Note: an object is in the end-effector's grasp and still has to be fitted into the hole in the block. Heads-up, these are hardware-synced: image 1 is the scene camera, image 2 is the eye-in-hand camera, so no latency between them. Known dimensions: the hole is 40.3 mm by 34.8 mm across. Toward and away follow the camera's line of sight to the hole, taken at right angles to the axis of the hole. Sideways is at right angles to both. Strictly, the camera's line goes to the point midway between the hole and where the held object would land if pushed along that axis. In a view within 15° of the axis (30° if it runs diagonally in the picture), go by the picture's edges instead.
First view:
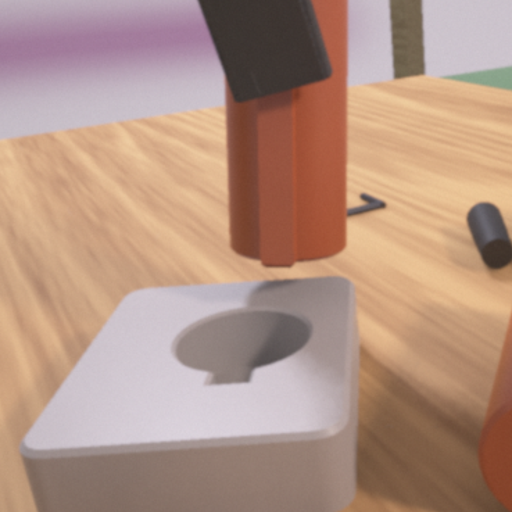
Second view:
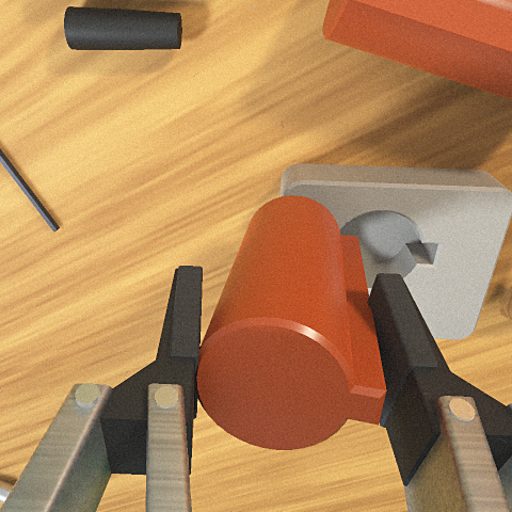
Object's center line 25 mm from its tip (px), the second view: (288, 267)
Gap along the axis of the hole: 10.9 mm
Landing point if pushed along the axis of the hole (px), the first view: (292, 281)
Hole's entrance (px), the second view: (376, 252)

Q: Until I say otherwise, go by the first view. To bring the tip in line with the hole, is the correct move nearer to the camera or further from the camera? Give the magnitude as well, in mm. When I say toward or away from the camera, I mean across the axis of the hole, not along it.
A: 31.9 mm nearer

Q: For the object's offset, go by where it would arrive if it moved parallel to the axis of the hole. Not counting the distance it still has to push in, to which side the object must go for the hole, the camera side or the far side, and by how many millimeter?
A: To the camera side, 31.9 mm.

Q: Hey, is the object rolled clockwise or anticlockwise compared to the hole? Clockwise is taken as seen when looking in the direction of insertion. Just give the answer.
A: Clockwise

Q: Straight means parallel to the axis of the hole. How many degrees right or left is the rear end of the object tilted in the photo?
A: 6° right.
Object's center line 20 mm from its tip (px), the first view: (288, 182)

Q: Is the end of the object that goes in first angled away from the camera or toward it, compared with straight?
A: toward

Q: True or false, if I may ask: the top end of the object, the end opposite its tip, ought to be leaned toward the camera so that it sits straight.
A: True
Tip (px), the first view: (288, 248)
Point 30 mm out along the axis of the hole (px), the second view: (395, 295)
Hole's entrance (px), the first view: (242, 336)
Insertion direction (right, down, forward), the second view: [0.11, -0.45, 0.89]
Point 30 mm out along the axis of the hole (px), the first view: (226, 228)
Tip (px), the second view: (292, 238)
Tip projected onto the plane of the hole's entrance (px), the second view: (291, 225)

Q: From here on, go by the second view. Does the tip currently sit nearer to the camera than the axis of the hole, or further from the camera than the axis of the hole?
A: Nearer

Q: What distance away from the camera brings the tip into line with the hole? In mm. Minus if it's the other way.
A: +21.5
